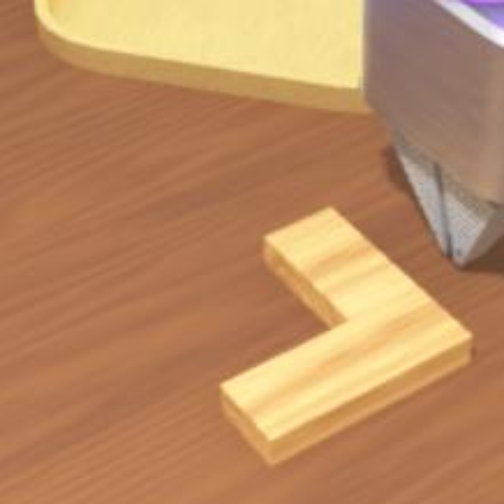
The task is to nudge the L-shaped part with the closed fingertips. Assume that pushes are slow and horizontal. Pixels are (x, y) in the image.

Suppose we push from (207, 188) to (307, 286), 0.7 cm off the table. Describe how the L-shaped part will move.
It slides along with almost no turn.
